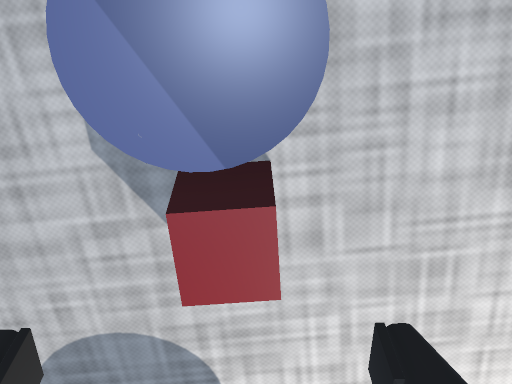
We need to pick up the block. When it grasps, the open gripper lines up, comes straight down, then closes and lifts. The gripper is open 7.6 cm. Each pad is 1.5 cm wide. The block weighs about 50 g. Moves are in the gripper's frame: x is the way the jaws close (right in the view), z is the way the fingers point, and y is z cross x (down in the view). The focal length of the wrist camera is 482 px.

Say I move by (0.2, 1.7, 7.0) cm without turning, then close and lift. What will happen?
It's held firmly, and lifts cleanly.
